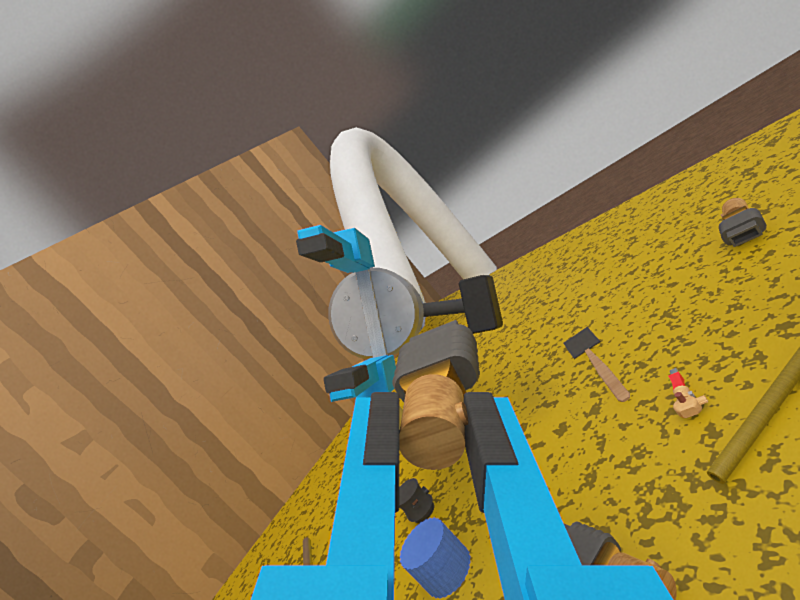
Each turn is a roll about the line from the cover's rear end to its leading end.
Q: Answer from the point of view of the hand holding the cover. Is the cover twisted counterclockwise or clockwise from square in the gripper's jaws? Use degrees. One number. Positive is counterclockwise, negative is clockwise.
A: 27
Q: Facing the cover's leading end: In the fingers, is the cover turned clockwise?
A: yes
